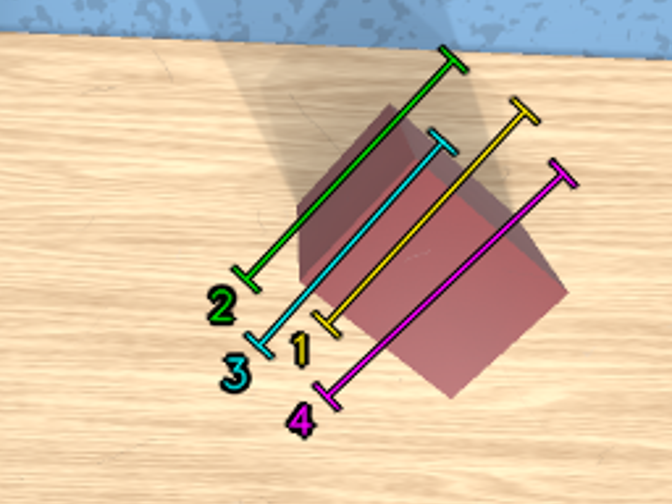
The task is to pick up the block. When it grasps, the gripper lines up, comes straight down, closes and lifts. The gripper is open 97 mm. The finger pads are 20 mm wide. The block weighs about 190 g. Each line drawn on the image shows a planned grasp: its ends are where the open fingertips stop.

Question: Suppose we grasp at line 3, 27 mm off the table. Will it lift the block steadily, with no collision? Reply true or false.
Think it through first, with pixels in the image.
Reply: Open fingertips: [259, 345] and [442, 142]
Way in: clear.
The fingers overlap it by 40 mm from their tips.
Width at the pads: 50 mm
Once gripped, the pads press on it head-on.
Weight: about 190 g
Center of mass: [418, 244], 16 mm horizontally from the middle of where it's gripped
The pads can hold that.
Answer: true
